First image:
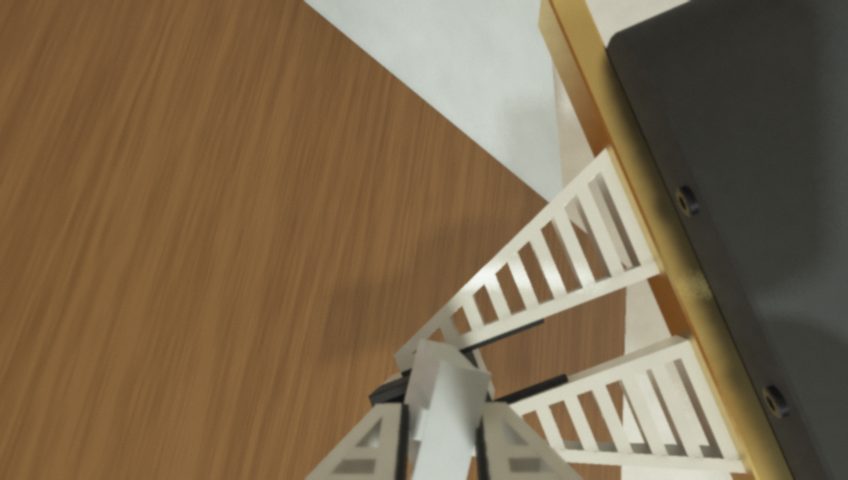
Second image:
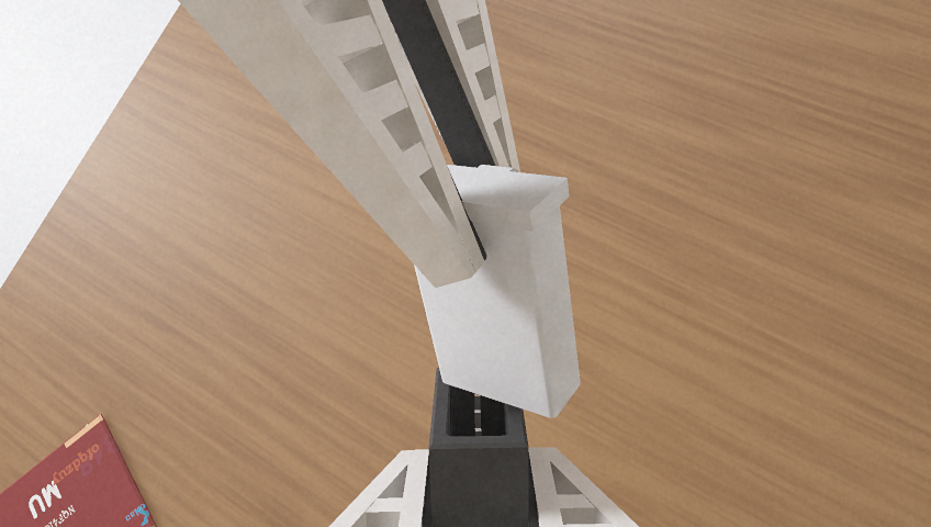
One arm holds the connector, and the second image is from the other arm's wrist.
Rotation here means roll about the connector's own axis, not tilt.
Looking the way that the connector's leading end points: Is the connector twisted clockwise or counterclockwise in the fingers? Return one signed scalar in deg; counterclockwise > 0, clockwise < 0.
-15

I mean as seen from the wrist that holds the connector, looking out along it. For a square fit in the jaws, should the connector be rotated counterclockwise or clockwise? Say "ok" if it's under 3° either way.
Counterclockwise

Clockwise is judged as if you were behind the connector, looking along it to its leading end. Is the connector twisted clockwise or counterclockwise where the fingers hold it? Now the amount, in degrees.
15° clockwise

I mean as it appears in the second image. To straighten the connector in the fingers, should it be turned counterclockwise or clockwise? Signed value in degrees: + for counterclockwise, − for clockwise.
+15
